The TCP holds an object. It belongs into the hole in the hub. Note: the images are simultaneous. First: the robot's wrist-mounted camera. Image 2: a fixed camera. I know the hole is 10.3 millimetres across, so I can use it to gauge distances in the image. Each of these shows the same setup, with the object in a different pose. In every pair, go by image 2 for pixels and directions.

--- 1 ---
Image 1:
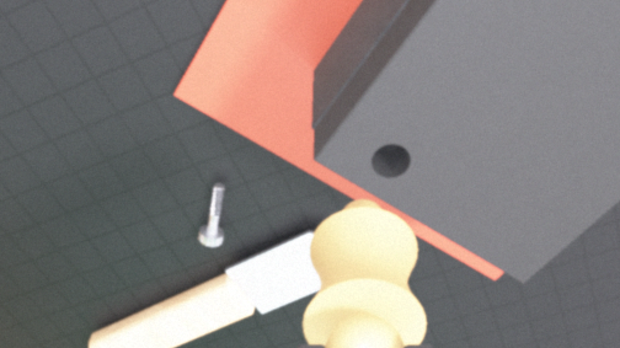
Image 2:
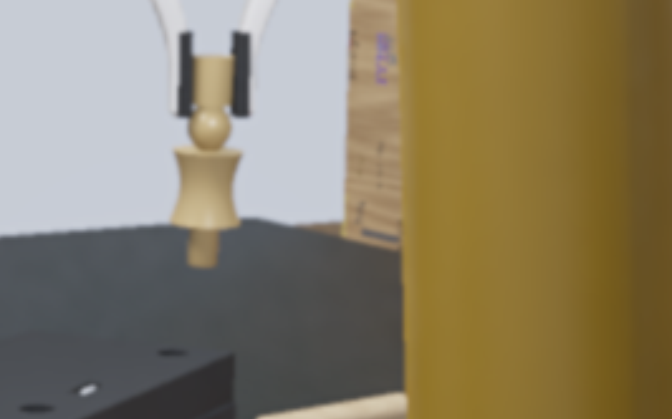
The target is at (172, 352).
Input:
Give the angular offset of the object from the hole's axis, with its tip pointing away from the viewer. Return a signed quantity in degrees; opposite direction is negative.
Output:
1.7

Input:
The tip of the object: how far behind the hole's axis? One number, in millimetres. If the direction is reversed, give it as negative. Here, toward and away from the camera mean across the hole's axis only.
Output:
-3

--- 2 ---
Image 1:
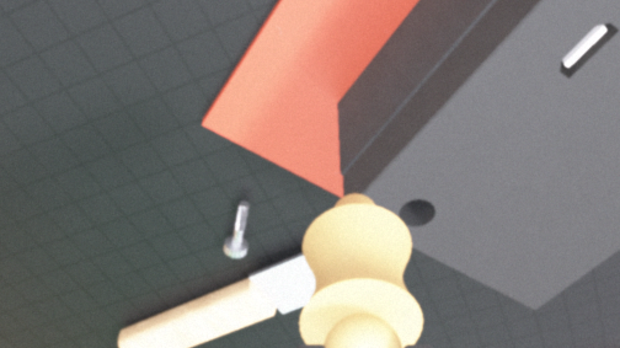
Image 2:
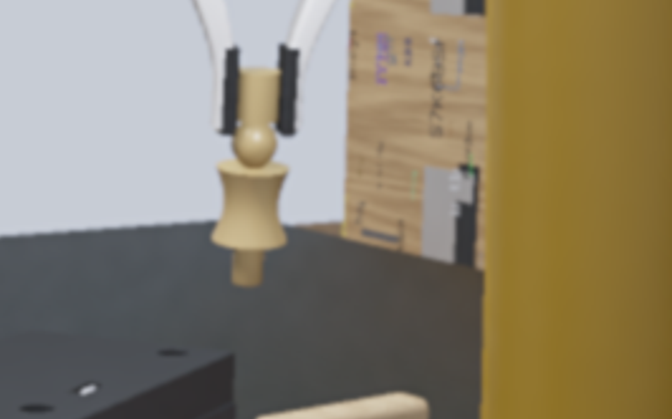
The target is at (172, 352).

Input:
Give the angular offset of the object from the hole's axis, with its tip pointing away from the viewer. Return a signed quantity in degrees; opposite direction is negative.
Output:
6.2

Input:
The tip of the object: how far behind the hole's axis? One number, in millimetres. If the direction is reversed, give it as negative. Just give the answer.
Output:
-23

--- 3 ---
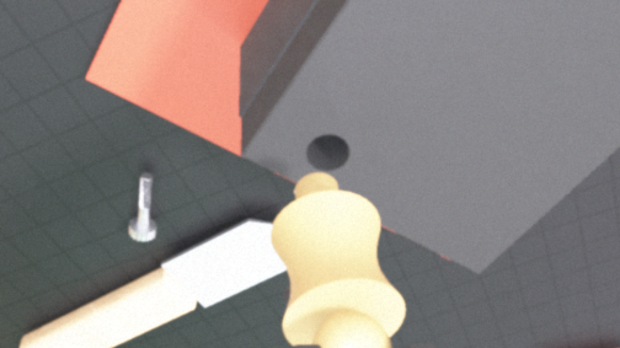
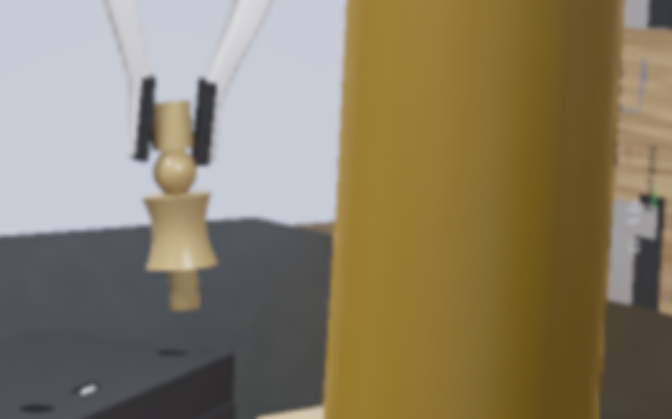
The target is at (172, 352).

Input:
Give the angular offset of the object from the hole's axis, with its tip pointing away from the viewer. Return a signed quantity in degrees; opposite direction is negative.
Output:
-3.3

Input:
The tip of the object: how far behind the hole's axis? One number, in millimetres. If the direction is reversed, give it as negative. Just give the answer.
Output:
-1

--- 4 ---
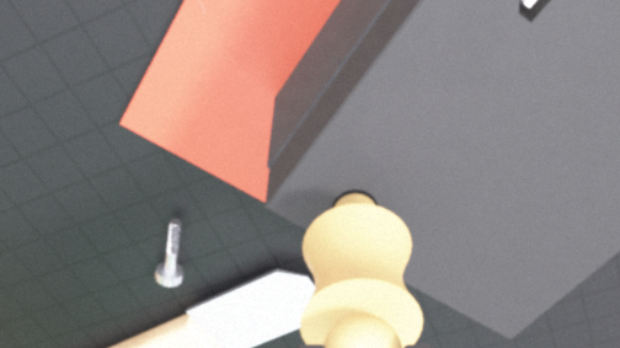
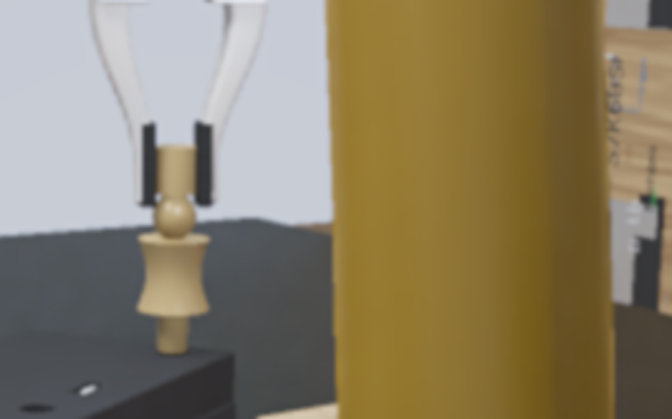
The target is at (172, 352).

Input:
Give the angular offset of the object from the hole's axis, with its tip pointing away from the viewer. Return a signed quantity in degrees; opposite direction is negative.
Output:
0.0

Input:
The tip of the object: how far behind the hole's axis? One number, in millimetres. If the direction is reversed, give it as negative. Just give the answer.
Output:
0
